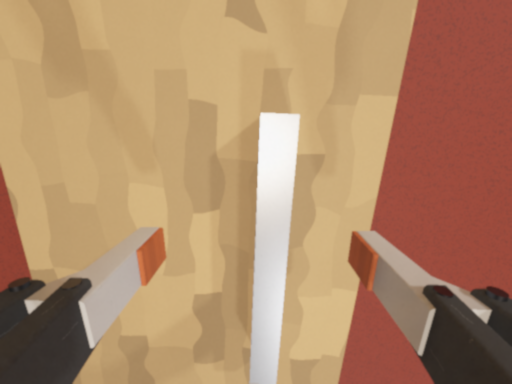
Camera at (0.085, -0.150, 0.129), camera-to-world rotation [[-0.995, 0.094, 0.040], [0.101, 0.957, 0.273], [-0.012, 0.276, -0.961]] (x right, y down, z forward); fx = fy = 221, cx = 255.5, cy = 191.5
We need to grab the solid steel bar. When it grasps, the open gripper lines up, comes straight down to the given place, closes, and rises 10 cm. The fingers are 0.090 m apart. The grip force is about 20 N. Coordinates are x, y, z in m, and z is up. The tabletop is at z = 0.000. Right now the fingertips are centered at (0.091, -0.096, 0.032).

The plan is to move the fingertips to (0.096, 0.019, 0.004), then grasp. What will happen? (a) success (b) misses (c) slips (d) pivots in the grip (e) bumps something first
b

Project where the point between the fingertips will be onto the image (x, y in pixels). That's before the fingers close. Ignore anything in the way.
(266, 362)

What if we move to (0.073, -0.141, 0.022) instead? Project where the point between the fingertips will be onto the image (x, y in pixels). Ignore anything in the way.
(286, 145)

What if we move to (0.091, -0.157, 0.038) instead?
(241, 110)
